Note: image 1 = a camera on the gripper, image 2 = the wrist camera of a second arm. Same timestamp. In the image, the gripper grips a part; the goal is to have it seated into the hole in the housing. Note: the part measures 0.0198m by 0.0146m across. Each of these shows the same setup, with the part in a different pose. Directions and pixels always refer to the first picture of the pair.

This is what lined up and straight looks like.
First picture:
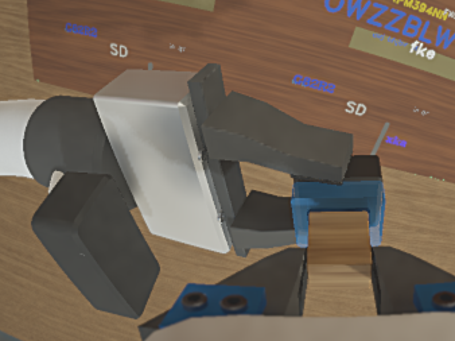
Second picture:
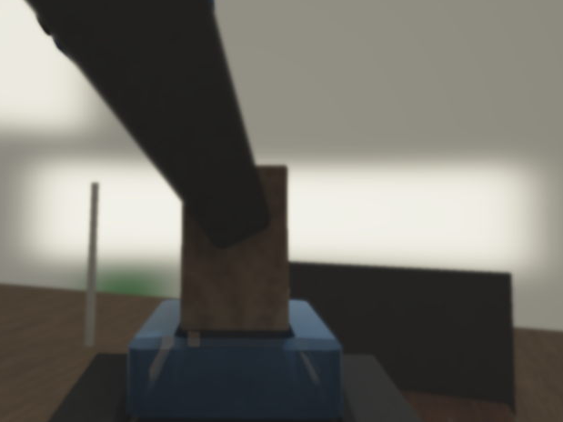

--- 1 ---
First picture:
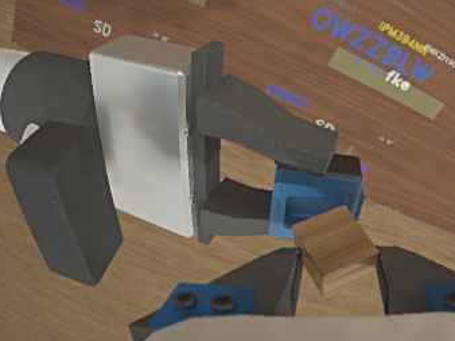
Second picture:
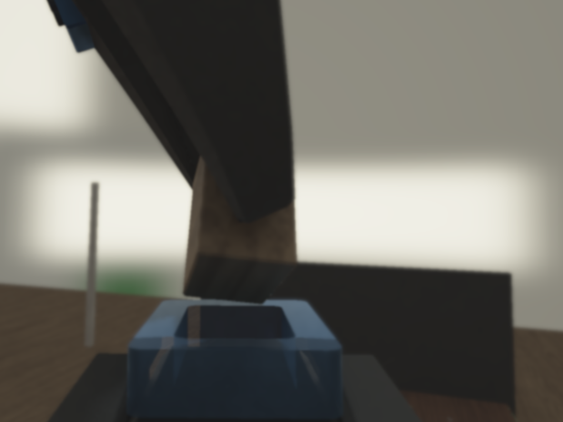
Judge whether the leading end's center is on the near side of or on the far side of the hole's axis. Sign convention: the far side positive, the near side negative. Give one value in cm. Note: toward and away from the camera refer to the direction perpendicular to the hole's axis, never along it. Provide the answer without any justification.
0.0
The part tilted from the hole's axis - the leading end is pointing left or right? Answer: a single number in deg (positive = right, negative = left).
-28
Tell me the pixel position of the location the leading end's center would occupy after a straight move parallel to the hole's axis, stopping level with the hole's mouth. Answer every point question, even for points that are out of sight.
(319,216)

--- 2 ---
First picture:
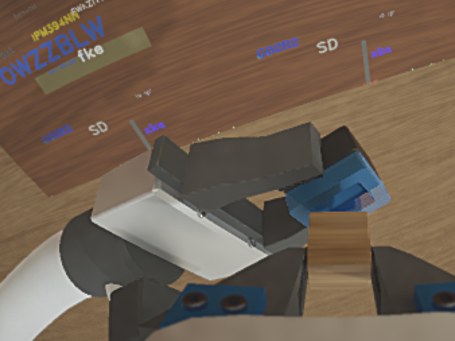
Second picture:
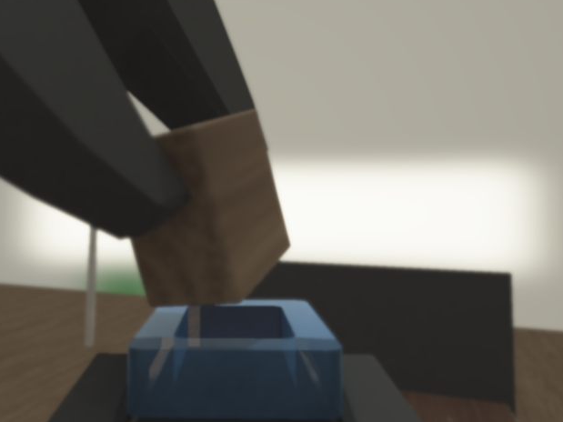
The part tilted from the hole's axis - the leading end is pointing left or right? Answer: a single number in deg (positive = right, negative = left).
+15
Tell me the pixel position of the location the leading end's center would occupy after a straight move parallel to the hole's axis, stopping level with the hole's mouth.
(332,209)
